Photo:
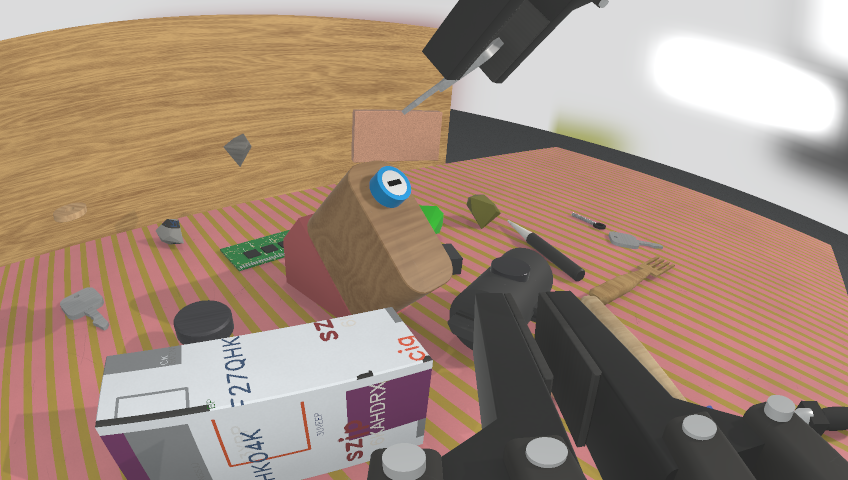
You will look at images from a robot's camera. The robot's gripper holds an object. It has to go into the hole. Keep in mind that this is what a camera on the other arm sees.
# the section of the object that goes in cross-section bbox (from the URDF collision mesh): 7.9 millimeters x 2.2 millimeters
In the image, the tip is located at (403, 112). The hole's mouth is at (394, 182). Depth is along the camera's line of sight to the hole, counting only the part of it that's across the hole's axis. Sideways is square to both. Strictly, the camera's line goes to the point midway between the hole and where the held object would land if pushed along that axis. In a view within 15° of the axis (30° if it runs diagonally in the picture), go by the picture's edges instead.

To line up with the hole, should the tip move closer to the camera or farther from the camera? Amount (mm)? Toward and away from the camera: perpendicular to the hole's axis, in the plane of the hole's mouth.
Closer, 9 mm

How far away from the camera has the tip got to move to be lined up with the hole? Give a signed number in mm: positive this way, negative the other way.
-9

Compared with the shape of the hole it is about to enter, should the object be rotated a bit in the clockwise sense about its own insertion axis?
Yes

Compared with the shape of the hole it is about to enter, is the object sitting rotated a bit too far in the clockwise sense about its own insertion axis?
No

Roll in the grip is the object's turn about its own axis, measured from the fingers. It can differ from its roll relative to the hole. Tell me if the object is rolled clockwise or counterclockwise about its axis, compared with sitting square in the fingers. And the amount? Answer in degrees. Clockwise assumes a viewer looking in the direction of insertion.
Counterclockwise, 26°

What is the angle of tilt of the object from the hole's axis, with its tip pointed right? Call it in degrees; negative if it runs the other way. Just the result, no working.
-9

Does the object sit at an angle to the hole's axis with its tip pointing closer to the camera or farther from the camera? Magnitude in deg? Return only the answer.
Farther, 2°

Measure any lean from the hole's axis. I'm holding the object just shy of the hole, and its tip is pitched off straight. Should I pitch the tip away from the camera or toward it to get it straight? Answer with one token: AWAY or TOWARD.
TOWARD

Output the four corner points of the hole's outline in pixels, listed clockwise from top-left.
(386, 181), (399, 178), (402, 183), (389, 186)

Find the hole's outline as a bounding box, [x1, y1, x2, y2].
[386, 178, 402, 186]

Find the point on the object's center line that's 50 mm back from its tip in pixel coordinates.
(488, 51)

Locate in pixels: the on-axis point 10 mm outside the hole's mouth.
(406, 171)

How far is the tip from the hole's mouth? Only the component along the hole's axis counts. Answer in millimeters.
27 mm

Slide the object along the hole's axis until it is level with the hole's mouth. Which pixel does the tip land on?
(373, 146)
